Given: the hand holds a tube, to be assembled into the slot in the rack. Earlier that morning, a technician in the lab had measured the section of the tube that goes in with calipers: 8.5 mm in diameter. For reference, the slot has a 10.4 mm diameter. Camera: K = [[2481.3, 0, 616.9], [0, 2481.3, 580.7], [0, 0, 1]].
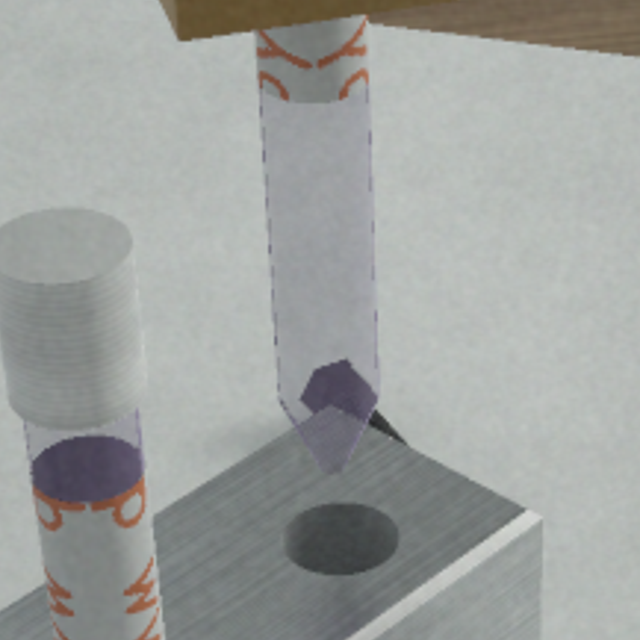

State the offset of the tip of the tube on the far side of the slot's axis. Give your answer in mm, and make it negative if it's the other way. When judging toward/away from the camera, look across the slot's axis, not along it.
+0.7
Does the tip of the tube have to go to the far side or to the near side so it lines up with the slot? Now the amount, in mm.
0.7 mm to the near side
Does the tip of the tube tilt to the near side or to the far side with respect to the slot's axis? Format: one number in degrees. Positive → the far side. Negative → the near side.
0
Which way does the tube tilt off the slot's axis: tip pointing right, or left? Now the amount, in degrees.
0°
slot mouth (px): (340, 538)
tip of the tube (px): (332, 466)
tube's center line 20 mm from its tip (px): (322, 269)
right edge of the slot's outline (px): (399, 535)
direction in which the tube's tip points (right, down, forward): [-0.03, 0.77, 0.64]
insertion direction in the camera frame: [-0.03, 0.77, 0.63]
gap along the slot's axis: 7.3 mm
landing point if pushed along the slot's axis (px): (335, 533)
